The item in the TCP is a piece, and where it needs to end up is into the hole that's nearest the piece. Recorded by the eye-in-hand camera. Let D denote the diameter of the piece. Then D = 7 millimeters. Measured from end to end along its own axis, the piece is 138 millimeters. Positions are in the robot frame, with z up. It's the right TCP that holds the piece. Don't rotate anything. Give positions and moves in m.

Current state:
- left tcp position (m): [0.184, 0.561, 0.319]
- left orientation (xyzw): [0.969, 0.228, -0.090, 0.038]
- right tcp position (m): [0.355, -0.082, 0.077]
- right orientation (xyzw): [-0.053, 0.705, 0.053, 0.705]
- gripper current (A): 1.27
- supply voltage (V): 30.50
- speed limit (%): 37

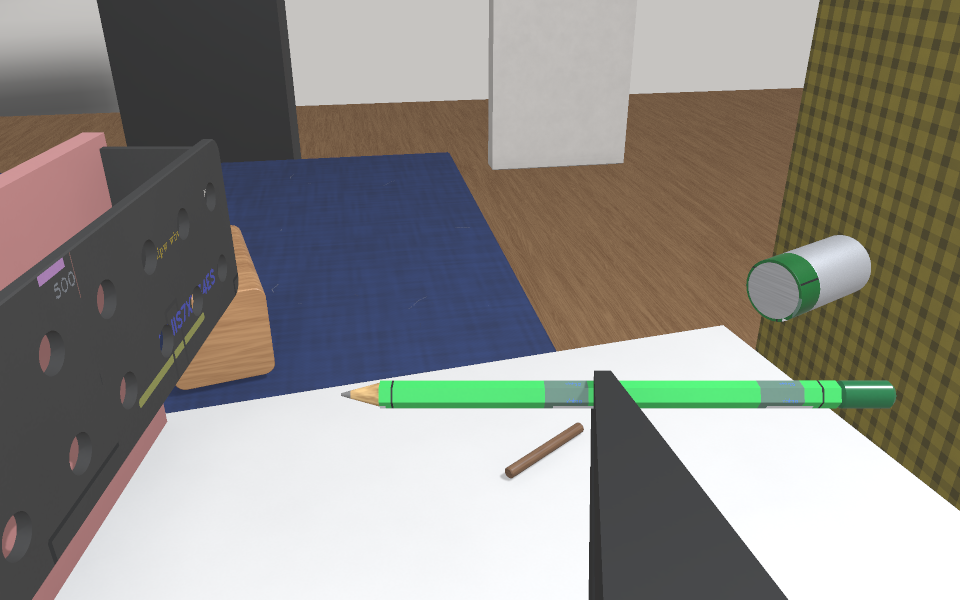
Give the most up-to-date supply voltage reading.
30.50 V
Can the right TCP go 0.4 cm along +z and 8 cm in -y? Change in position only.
[0.000, -0.080, 0.004]
